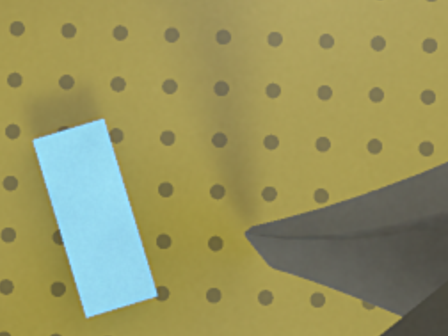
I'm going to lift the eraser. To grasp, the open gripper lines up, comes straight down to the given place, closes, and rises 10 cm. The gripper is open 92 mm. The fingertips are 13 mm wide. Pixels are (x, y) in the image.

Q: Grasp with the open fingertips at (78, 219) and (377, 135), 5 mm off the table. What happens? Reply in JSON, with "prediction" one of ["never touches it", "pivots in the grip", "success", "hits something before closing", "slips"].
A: {"prediction": "hits something before closing"}
